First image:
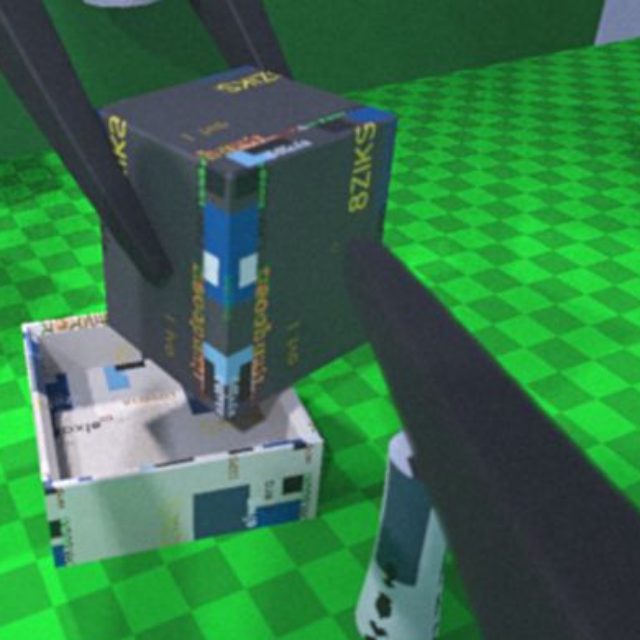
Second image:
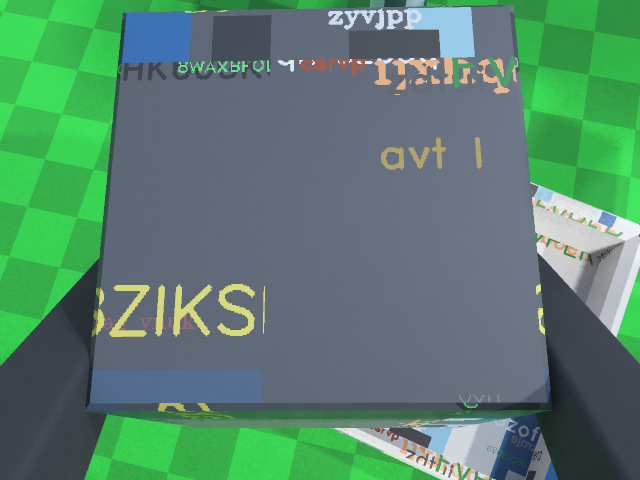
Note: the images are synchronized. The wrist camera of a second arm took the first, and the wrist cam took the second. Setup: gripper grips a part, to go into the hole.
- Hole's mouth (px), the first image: (156, 375)
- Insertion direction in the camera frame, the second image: [0.03, 0.29, 0.96]
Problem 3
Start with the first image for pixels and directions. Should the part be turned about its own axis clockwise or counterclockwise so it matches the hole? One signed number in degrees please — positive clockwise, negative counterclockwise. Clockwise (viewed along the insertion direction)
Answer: 24
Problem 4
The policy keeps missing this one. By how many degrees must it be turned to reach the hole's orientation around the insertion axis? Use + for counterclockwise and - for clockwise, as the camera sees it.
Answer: -24°
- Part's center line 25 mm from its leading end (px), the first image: (237, 245)
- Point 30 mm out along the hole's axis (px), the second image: (487, 262)
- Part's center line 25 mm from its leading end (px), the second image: (323, 267)
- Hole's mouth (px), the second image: (454, 305)
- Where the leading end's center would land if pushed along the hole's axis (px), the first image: (234, 339)
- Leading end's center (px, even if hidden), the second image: (327, 301)
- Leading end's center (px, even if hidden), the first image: (234, 335)
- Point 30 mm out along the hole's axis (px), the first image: (152, 263)
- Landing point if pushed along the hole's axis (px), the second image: (327, 302)
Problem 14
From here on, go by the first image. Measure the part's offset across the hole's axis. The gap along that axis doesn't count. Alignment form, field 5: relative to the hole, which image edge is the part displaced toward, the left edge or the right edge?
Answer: Right edge
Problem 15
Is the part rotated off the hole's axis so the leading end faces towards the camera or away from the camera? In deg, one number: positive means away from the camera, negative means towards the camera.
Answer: 0
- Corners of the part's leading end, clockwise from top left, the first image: (111, 327), (242, 269), (364, 343), (225, 421)
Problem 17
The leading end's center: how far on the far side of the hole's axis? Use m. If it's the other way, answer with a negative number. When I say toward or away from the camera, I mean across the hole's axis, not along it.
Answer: 0.0141
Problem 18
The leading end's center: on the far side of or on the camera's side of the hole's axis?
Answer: Far side
